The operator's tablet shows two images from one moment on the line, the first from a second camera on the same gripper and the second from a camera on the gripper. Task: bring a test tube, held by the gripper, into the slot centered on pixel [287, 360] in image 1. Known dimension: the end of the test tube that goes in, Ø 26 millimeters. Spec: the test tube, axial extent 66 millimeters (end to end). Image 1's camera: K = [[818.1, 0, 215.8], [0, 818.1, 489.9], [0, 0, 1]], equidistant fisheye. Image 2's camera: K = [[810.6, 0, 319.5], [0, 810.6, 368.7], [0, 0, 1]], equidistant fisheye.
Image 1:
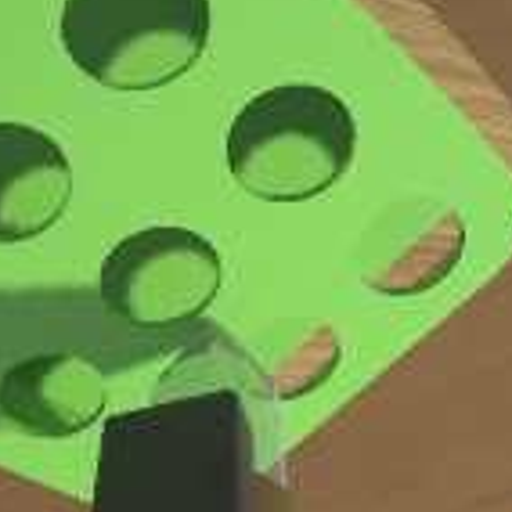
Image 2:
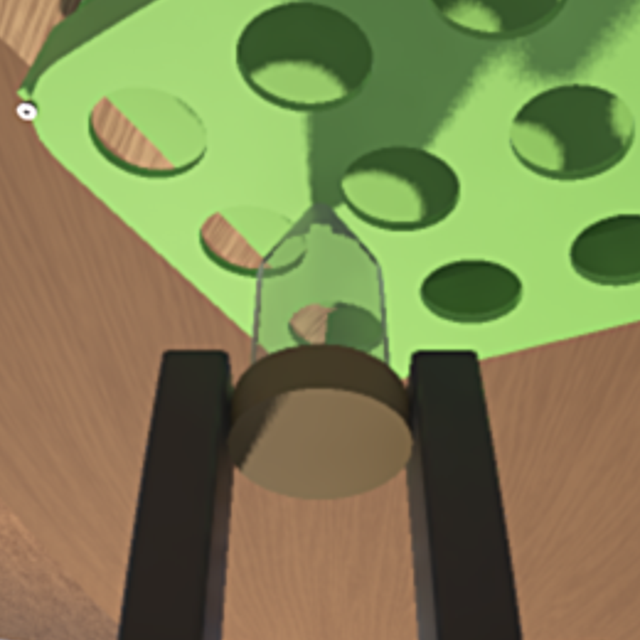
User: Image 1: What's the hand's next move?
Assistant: Swing the test tube's rear end 10° right and 5° away from the camera, pivoting on its leading end. Move the test tube 13.8 mm right and 16.9 mm away from the camera. Then slide it straight in.
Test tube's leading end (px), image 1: [215, 335]
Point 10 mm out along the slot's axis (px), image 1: [298, 387]
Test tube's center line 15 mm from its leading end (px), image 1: [215, 377]
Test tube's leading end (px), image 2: [319, 214]
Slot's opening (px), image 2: [252, 243]
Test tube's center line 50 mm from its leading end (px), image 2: [319, 379]
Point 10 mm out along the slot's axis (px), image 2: [246, 275]
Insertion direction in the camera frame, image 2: [0.08, -0.84, 0.54]
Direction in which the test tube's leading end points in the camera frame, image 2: [0.00, -0.74, 0.68]
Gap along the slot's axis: 2.3 mm
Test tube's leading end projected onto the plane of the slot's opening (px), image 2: [320, 207]
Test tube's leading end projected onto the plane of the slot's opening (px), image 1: [213, 329]

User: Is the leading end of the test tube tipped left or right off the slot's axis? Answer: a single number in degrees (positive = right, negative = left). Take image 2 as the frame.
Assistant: -3
